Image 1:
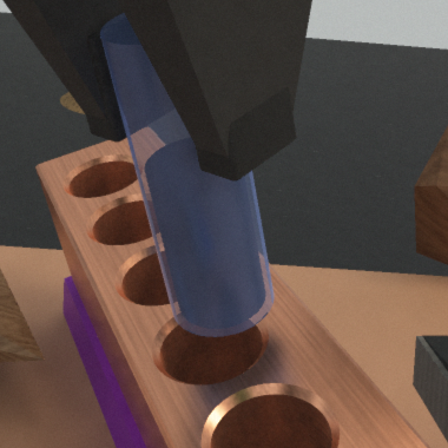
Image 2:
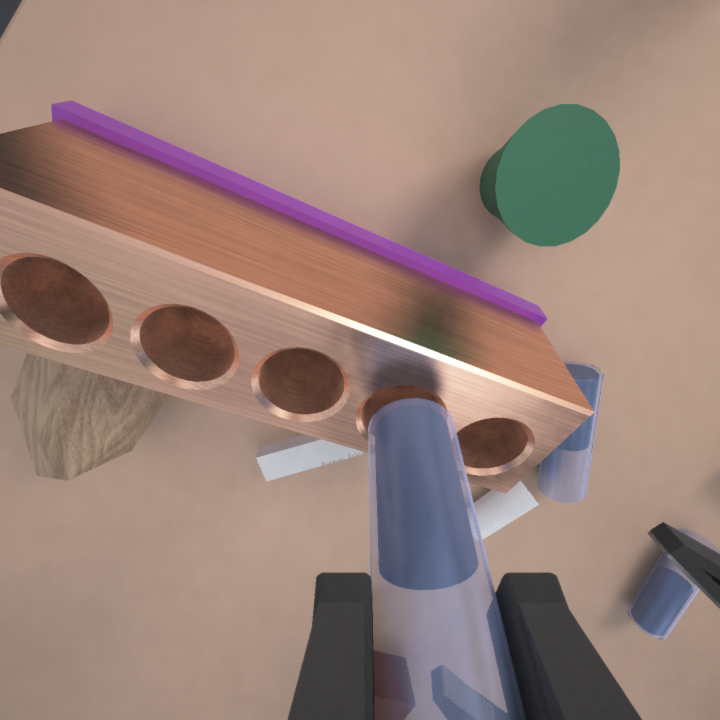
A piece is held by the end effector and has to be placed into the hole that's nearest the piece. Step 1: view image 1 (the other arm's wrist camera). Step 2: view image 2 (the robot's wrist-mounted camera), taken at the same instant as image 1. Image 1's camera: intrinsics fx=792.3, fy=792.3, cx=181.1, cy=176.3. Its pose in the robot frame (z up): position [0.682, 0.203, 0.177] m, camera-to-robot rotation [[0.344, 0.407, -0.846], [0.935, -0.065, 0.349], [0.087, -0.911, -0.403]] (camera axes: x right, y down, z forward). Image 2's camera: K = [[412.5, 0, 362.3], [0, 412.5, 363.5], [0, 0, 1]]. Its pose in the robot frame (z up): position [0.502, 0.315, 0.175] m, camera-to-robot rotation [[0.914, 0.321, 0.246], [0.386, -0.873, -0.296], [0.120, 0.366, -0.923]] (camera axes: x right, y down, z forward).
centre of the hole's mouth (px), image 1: [209, 341]
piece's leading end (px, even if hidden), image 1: [223, 304]
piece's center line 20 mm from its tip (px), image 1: [207, 232]
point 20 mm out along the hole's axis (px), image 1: [193, 271]
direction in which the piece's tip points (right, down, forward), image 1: [0.19, 0.85, 0.49]
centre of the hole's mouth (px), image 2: [401, 419]
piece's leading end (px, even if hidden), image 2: [410, 427]
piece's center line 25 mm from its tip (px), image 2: [420, 509]
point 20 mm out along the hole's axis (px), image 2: [407, 476]
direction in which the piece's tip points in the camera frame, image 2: [0.00, -0.61, 0.79]
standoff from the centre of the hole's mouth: 7.8 mm
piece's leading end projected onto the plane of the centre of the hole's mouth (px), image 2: [408, 407]
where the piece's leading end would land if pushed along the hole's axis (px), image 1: [229, 331]
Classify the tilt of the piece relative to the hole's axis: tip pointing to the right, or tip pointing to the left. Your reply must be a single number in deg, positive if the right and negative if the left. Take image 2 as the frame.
0.0
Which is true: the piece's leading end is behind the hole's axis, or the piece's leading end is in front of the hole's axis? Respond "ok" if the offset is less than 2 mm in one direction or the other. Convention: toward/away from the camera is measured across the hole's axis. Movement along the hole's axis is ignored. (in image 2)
in front
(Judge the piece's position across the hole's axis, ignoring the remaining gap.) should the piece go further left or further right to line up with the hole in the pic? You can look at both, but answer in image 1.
further left
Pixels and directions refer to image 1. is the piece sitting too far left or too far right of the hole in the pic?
too far right
